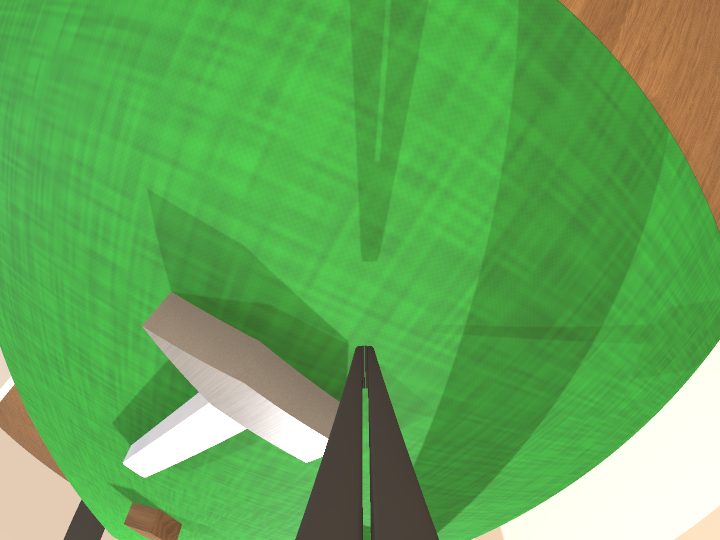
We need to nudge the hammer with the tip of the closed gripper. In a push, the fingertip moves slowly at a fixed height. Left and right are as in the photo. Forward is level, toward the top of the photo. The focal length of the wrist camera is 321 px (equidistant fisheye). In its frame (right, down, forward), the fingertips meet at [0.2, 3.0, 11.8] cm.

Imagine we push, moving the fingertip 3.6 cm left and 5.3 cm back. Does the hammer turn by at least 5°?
Yes
